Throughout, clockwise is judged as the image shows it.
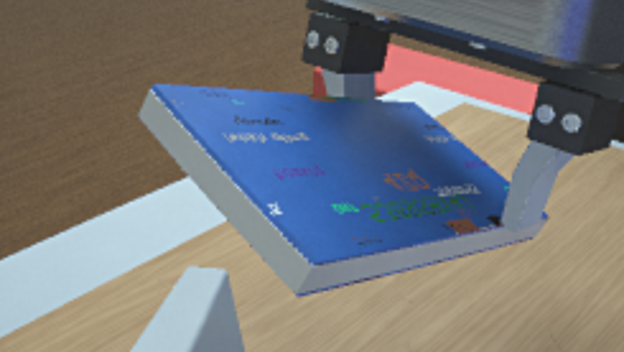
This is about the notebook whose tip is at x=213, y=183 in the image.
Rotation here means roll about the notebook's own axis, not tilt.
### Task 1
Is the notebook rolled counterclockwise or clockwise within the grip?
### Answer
clockwise
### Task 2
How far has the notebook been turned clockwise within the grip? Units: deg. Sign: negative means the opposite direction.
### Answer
19
